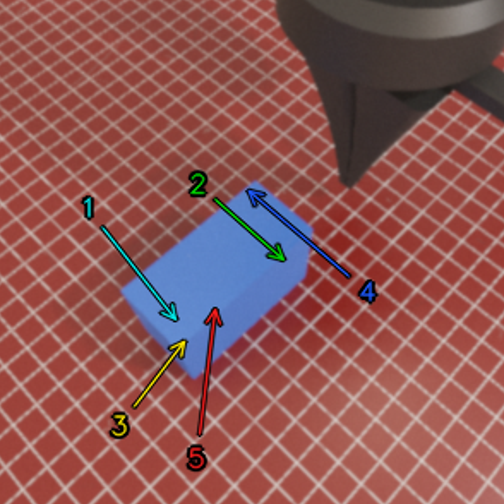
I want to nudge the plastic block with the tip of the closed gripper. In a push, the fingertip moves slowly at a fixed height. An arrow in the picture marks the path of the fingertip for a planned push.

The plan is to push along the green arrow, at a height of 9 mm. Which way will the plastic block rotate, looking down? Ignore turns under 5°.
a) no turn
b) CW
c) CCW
b
